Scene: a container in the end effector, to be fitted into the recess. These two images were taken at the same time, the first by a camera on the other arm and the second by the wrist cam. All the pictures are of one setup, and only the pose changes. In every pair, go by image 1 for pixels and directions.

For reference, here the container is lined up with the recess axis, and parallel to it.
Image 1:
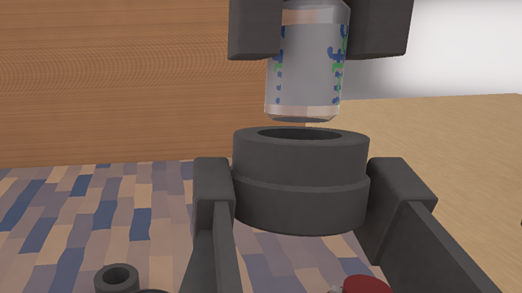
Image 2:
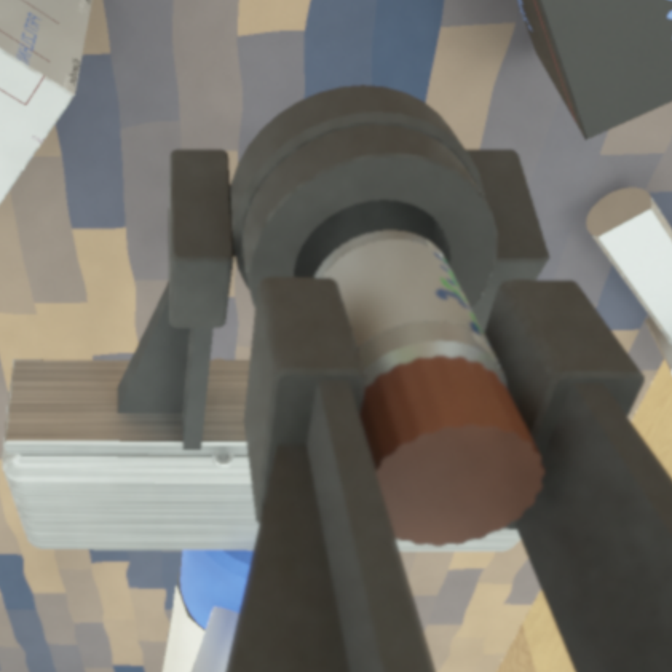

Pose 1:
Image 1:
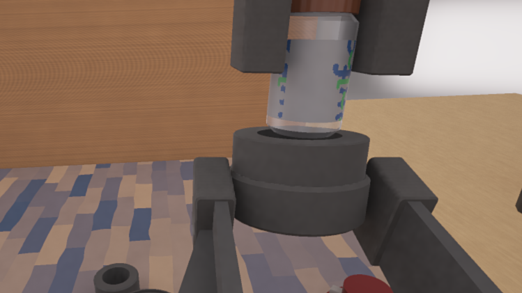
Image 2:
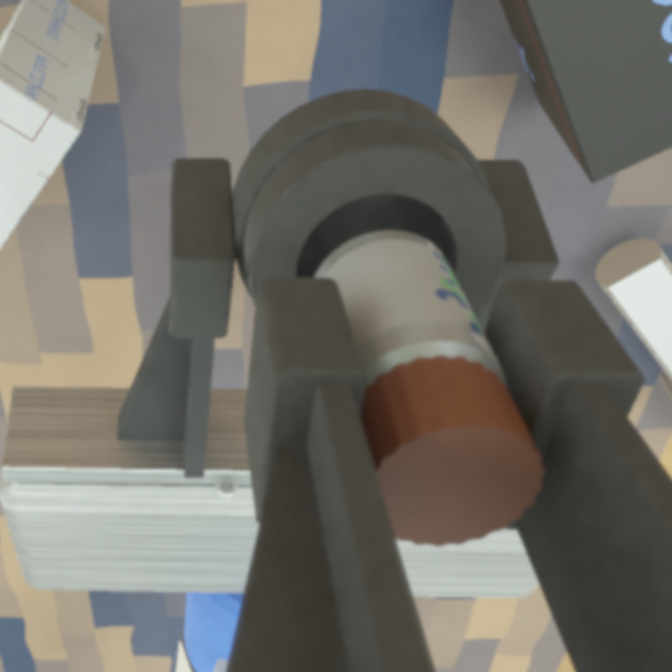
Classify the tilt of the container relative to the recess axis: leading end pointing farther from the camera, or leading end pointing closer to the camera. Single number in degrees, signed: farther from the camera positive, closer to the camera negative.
5
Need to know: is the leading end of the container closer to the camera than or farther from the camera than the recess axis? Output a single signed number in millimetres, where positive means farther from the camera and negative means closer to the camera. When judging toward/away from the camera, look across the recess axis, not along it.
-1.8

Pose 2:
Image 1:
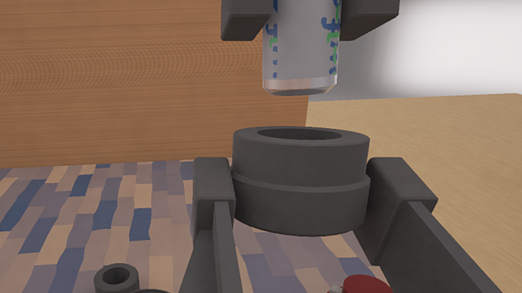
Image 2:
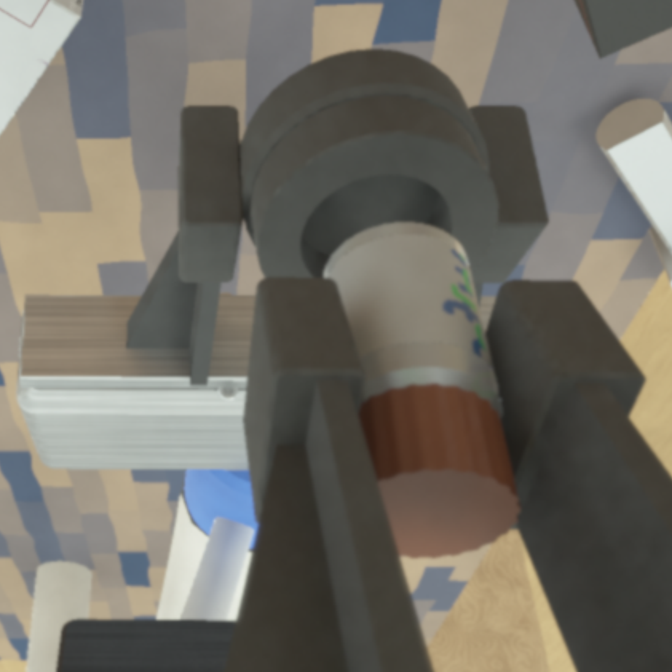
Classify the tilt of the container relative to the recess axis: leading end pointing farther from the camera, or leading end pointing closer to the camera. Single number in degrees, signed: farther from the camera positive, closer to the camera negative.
4
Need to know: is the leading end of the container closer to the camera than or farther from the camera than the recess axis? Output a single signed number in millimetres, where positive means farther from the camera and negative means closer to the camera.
3.2
